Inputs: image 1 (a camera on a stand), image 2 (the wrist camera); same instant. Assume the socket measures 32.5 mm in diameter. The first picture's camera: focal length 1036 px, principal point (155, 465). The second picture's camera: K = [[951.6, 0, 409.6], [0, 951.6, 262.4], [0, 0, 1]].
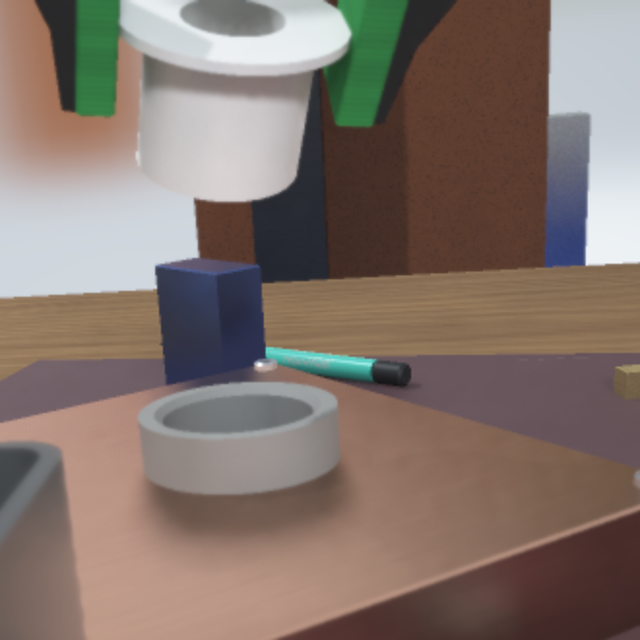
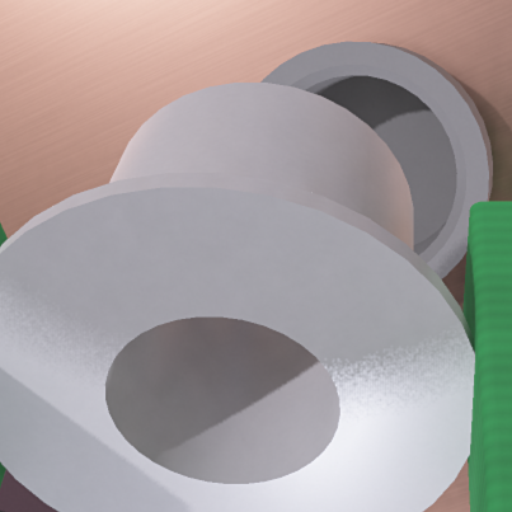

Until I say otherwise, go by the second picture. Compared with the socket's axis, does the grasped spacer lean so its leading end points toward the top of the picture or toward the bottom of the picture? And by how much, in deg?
Up, 24°
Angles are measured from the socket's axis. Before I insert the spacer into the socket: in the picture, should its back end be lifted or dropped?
Lifted
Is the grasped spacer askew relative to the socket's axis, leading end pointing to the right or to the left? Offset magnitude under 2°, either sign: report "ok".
Left
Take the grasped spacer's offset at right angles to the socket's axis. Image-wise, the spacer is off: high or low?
High
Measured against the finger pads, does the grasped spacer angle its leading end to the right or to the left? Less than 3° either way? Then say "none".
none
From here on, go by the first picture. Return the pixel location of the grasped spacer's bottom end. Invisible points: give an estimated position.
(216, 162)
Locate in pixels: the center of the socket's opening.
(236, 407)
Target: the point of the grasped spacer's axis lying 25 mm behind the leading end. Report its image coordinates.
(230, 36)
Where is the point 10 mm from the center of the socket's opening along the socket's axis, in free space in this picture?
(233, 362)
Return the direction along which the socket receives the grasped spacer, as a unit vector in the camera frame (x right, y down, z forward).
[0.10, 0.94, 0.32]
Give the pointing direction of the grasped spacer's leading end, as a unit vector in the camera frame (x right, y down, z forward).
[-0.06, 0.74, 0.67]
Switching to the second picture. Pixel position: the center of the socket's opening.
(355, 178)
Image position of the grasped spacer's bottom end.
(265, 218)
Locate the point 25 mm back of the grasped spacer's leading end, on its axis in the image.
(230, 378)
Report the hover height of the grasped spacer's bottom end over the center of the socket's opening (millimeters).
50.9 mm
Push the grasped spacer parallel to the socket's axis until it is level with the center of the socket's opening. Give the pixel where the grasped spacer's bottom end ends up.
(354, 166)
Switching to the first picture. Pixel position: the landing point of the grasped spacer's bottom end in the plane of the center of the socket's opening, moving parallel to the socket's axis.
(235, 405)
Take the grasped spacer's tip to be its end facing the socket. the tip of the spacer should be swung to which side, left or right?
right
